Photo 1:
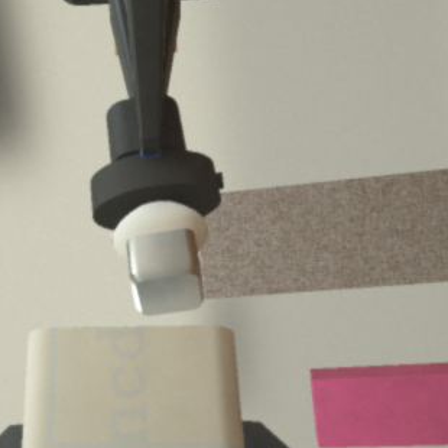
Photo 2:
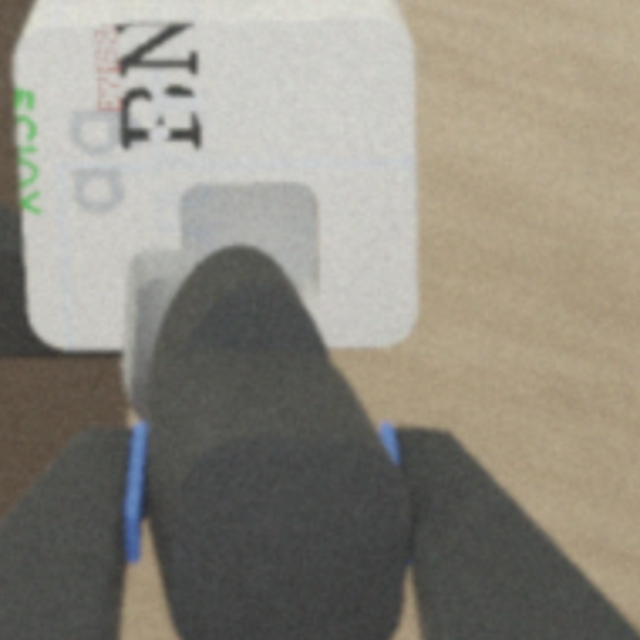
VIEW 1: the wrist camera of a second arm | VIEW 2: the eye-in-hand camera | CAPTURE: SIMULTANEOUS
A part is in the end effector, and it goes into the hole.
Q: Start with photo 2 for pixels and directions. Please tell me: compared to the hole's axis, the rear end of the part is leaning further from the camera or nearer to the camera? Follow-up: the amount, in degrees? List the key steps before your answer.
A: If it were straight, the part would be seen about 24° from end-on
It's seen about 20° from end-on
Its rear end leans 24 - 20 = 4° nearer to the camera, so its tip points further from the camera
Answer: 4 deg nearer

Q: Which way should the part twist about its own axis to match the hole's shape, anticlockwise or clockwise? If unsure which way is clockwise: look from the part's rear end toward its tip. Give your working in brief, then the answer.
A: Across its tip, its midline runs from (131, 311) to (256, 316)
Matched to the hole, that would run from (131, 318) to (256, 310)
So it's rolled about 6° clockwise
Answer: Anticlockwise

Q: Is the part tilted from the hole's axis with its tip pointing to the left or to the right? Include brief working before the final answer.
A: Tip at (194, 314)
50 mm back along its center line: (275, 519)
If it were straight, that would be at (181, 567)
The difference has a component of 93.4 px to the right
At about 12.48 px/mm, that's 93.4 / 12.48 = 7.5 mm
Its rear end leans asin(7.5 / 50) = 9° that way, so its tip points to the left
Answer: Left

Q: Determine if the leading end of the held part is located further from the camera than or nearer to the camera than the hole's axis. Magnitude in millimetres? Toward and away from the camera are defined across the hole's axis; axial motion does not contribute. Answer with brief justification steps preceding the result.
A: Photo 2: tip at (194, 314), hole at (249, 247)
Photo 1: tip at (169, 295), hole at (167, 377)
Let g be the gap along the axis, d the offset away from photo 2's camera, and s the offset to the right in photo 2
s ≈ -6.0 mm
In photo 2 it looks 7.0 mm out along the axis: 0.37 g + 0.93 d + 0.03 s = 7.0
In photo 1 it looks 17.5 mm out along the axis: 0.93 g + 0.01 d - 0.37 s = 17.5
Solving: g = 16.4 mm, d = 1.2 mm
Answer: 1.2 mm further

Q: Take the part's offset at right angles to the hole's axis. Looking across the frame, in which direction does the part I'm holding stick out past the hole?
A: To the left.

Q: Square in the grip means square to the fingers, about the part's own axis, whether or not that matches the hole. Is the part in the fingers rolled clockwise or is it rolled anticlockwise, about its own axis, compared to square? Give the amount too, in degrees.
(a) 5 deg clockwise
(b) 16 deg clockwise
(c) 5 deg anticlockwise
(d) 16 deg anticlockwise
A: a
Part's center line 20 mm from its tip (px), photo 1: (159, 226)
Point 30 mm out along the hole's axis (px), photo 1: (162, 255)
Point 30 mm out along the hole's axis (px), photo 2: (251, 361)
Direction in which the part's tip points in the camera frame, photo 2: [-0.05, -0.12, 0.99]
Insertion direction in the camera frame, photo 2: [0.10, -0.20, 0.97]
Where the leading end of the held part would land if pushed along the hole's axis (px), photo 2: (197, 255)
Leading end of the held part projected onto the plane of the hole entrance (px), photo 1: (172, 366)
